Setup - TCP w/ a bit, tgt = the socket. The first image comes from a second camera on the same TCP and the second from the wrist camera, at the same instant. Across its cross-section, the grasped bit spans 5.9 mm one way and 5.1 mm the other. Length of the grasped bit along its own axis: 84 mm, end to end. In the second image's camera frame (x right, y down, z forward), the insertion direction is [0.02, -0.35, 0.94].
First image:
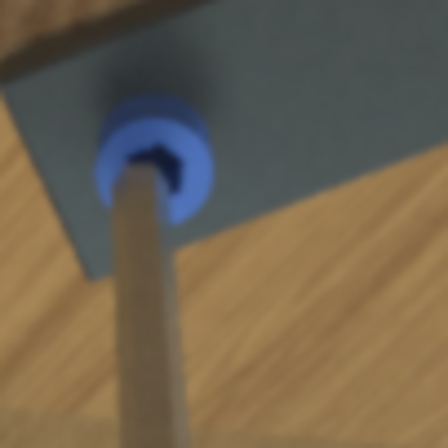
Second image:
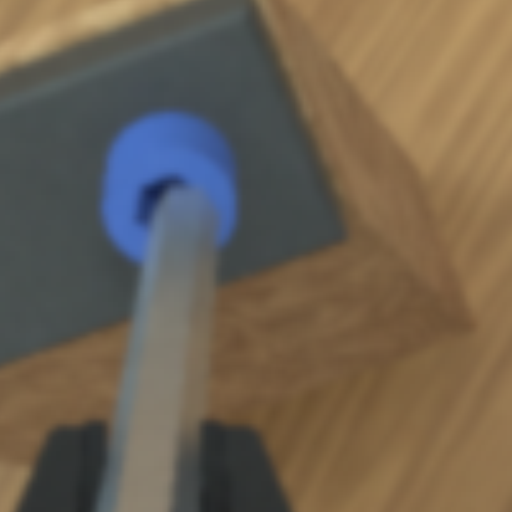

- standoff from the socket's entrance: 2 mm
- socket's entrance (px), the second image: (169, 208)
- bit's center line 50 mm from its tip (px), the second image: (163, 389)
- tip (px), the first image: (139, 184)
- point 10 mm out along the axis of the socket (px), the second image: (167, 257)
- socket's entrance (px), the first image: (154, 173)

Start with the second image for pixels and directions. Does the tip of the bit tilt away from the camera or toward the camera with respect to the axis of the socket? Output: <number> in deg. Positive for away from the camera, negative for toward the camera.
11

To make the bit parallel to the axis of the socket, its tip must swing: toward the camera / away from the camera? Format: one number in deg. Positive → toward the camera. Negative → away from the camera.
11
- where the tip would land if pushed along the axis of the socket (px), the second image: (186, 204)
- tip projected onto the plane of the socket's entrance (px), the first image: (139, 177)

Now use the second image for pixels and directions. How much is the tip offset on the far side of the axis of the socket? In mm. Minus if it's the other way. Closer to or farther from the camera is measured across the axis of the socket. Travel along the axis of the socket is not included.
0
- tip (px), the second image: (186, 213)

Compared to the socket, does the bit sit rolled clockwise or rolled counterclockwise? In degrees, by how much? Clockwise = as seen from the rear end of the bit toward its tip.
clockwise, 23°

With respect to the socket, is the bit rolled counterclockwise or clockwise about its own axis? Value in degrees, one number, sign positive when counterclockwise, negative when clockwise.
-23
